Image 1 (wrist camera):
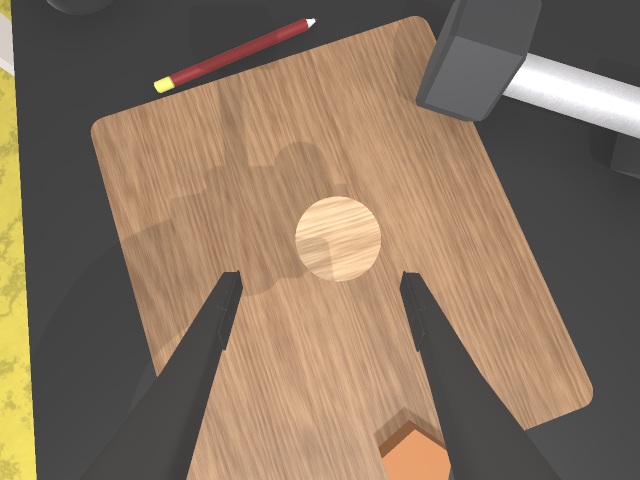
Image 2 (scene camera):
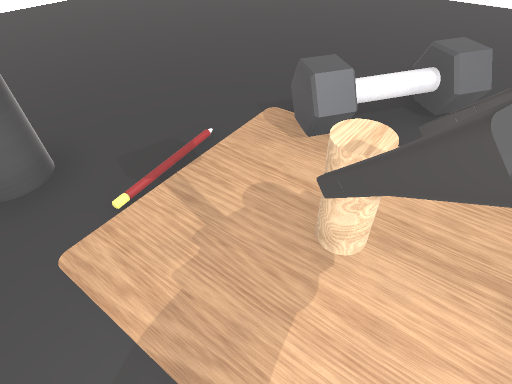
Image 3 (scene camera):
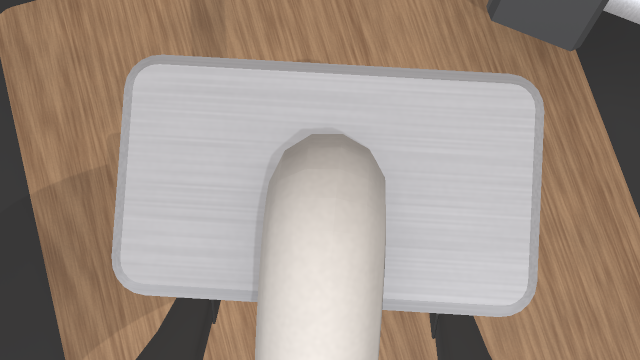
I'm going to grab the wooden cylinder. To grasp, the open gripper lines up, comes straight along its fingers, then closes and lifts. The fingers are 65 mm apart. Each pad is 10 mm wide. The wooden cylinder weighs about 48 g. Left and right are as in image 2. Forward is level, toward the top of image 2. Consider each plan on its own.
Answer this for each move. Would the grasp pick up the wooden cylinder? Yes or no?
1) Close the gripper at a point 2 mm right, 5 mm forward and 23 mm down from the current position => No
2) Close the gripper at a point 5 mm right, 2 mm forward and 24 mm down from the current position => No
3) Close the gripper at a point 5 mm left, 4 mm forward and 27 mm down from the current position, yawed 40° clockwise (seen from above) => No
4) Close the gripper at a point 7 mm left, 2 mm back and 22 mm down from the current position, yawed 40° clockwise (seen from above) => No
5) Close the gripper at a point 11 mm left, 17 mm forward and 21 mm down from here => Yes
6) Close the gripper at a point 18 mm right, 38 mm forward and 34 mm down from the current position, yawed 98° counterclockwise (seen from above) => No
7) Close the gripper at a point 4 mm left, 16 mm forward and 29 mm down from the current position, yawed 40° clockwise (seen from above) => Yes
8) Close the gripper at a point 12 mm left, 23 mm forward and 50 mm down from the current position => Yes
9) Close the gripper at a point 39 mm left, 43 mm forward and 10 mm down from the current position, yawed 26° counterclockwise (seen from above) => No
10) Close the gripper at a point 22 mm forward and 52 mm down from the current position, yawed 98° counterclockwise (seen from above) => Yes
